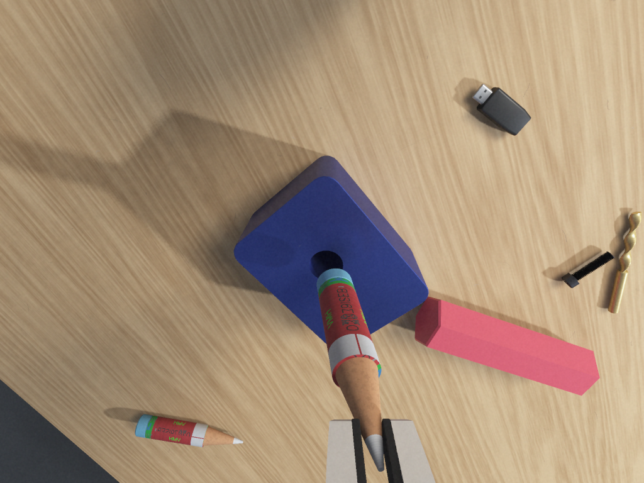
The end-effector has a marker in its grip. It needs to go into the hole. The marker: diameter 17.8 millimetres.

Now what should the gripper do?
Tilt the marker's tail end 8 degrees to the left, pivoting on its leading end. Move the marker 4 mm to the left and 1 mm nearer to the camera. Then guide it straight in.
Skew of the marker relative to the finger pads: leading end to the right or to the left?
Left
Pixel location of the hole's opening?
(326, 265)
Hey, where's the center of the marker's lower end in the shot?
(334, 282)
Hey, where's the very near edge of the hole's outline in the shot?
(326, 250)
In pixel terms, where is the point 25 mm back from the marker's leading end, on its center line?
(341, 313)
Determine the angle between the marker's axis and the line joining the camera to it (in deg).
34
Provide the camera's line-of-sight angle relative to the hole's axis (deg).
30
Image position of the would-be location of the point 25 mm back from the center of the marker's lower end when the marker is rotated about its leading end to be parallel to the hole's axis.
(334, 313)
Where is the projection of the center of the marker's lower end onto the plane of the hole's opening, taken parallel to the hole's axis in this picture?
(333, 266)
